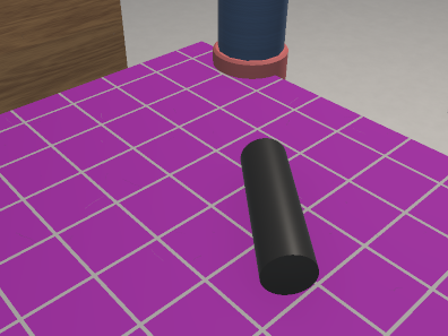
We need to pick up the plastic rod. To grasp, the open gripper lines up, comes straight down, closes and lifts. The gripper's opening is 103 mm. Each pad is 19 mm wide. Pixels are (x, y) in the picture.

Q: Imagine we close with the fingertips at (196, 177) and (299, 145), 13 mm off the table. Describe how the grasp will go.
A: It slips out as the fingers close.
